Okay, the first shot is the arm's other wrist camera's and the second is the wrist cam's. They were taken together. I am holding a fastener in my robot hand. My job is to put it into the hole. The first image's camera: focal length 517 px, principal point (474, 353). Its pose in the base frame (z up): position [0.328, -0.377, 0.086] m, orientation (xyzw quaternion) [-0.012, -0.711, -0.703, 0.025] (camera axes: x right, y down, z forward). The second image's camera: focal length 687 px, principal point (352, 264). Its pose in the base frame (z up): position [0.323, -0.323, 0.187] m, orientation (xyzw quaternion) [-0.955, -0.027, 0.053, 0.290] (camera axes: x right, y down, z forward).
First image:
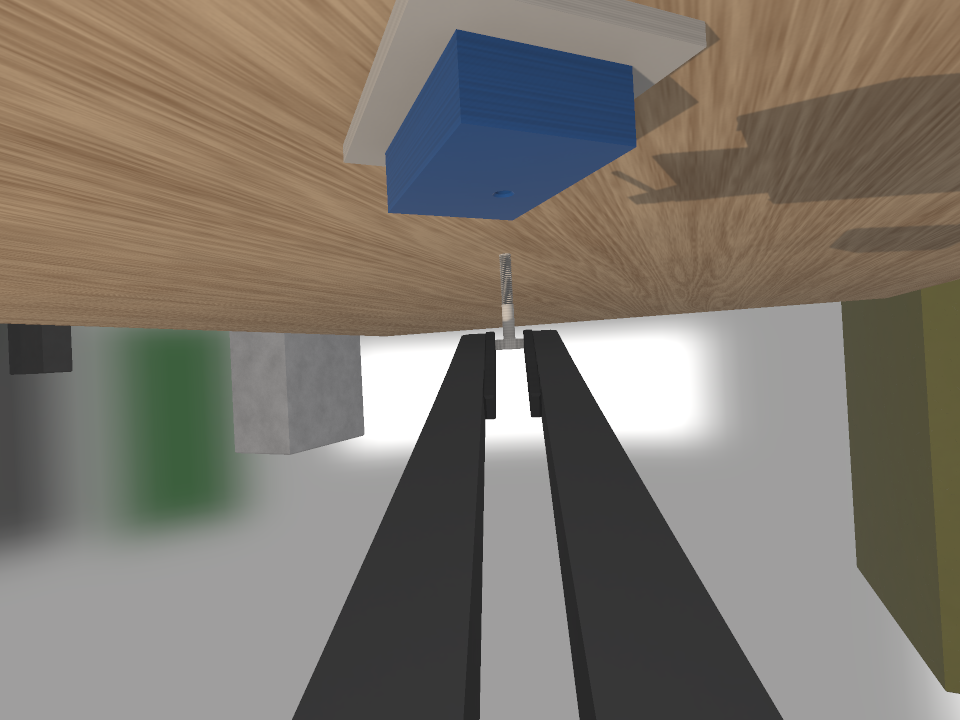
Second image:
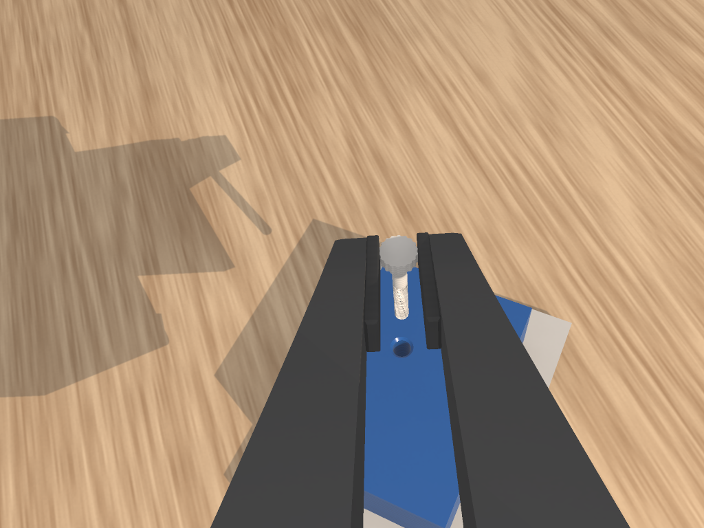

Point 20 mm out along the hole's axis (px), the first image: (507, 275)
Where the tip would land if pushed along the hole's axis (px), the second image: (403, 345)
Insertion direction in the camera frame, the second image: [0.09, 0.56, 0.83]
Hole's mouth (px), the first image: (503, 194)
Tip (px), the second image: (401, 313)
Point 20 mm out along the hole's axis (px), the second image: (399, 302)
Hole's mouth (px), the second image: (401, 347)
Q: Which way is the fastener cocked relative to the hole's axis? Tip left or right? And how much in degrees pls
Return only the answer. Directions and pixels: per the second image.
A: 0°
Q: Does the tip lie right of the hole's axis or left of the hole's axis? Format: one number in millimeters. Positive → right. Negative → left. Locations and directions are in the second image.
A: 0.4
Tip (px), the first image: (504, 254)
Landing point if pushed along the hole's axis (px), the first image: (501, 194)
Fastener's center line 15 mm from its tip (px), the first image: (508, 315)
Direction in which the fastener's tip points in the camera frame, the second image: [0.09, 0.56, 0.83]
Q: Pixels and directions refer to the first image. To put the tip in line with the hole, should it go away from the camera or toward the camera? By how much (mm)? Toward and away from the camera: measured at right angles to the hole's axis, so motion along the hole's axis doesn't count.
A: 0.4 mm toward
